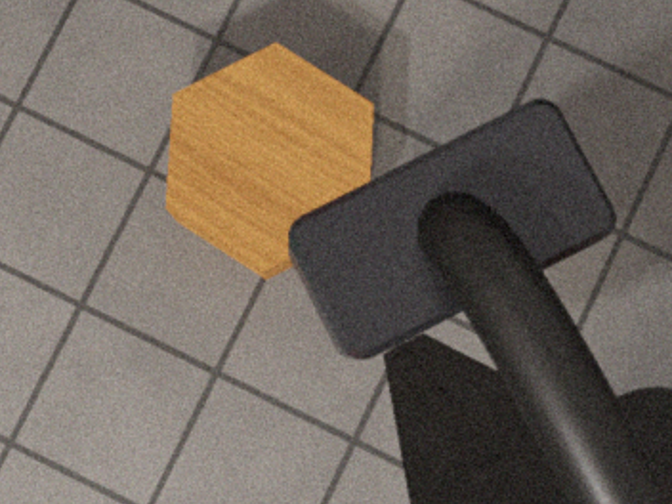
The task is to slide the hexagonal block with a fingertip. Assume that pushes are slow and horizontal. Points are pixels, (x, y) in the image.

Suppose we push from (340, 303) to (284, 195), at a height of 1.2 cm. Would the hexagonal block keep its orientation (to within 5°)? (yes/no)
yes
